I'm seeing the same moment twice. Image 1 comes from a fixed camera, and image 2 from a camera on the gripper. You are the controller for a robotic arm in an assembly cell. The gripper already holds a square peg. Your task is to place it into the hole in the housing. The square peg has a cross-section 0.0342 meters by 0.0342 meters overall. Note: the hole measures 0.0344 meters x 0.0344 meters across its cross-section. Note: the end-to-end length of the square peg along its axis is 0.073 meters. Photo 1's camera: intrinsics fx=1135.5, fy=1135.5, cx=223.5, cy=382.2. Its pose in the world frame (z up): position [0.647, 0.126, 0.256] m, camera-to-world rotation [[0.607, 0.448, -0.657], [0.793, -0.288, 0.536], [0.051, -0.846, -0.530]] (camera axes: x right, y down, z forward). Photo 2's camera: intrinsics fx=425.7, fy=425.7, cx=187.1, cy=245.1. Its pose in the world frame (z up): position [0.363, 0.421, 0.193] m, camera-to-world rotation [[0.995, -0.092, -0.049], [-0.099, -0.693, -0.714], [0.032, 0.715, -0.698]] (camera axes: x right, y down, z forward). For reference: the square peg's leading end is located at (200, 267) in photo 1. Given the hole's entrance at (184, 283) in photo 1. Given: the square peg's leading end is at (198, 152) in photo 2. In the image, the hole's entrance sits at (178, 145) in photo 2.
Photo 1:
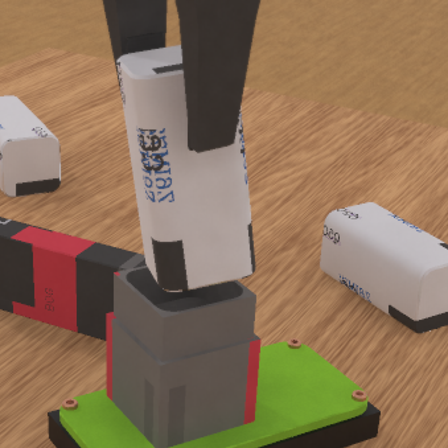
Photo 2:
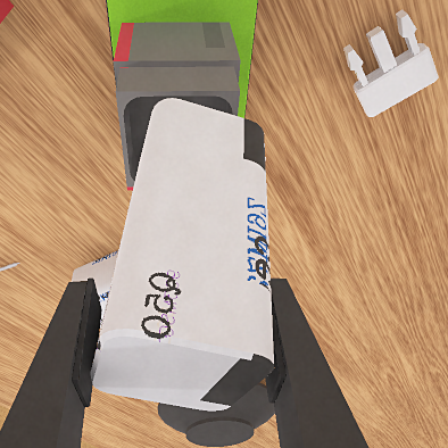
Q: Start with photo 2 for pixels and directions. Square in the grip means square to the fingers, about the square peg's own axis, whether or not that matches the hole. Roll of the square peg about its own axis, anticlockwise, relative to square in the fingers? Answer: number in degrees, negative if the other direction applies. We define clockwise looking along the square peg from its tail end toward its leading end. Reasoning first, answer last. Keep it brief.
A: Across its leading end, its midline runs from (148, 138) to (246, 166)
Square in the fingers, that would run from (147, 149) to (249, 155)
So it's rolled about 15° clockwise
=> -15
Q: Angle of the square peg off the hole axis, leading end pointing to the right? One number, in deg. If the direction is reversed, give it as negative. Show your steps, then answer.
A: Leading end at (198, 152)
50 mm back along its center line: (184, 286)
If it were straight, that would be at (209, 273)
The difference has a component of 25.5 px to the left
At about 4.2 px/mm, that's 25.5 / 4.2 = 6.1 mm
Its tail end leans asin(6.1 / 50) = 7° that way, so its leading end points to the right
=> 7
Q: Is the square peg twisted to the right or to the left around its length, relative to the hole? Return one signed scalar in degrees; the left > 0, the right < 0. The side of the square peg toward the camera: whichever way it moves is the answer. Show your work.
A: Across its leading end, its midline runs from (148, 138) to (246, 166)
Matched to the hole, that would run from (147, 149) to (249, 155)
So it's rolled about 15° to the right
=> -15
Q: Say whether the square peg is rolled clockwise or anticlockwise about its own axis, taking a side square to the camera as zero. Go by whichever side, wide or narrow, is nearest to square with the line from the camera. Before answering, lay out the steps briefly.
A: Across its leading end, its midline runs from (148, 138) to (246, 166)
Square to the camera, that would run from (147, 147) to (249, 158)
So it's rolled about 12° clockwise
=> clockwise
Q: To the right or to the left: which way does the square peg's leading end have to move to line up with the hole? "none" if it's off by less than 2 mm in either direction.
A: left
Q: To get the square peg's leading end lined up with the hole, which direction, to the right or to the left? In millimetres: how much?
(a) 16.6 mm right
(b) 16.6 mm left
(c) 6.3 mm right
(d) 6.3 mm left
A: d
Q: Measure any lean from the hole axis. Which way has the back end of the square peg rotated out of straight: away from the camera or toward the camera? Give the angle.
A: Away from the camera, 6°
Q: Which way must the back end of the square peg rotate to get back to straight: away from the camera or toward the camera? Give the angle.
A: Toward the camera, 6°
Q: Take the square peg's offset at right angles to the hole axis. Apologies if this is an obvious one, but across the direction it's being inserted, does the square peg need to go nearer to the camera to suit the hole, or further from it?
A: further
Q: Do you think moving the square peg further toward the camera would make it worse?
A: Yes
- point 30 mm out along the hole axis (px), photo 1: (187, 205)
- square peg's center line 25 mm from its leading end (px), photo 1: (192, 200)
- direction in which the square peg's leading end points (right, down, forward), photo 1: [0.10, 0.87, 0.49]
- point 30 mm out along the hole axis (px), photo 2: (180, 203)
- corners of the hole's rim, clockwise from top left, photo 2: (121, 96), (234, 95), (226, 185), (131, 187)
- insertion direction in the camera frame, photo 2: [-0.03, -0.72, 0.70]
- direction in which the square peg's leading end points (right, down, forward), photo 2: [0.08, -0.78, 0.62]
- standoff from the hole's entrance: 8.6 mm
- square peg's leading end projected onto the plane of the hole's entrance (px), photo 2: (197, 138)
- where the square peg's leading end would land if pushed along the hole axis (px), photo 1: (199, 289)
